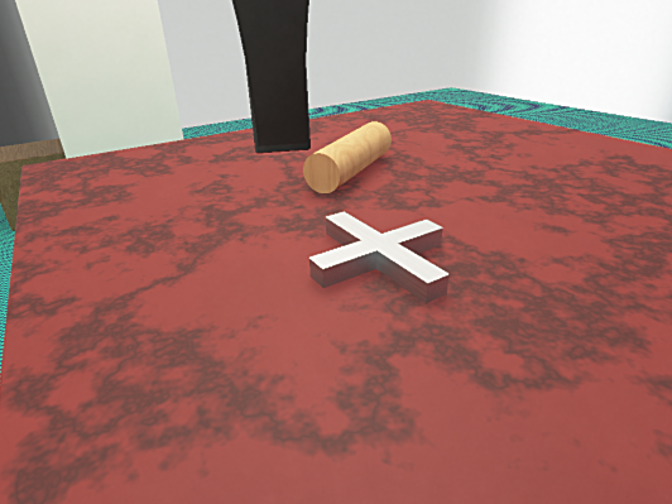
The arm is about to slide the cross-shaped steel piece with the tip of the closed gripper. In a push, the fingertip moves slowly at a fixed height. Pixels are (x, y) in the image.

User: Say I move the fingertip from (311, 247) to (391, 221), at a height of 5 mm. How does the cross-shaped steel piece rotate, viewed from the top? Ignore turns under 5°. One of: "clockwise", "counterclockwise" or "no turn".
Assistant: clockwise
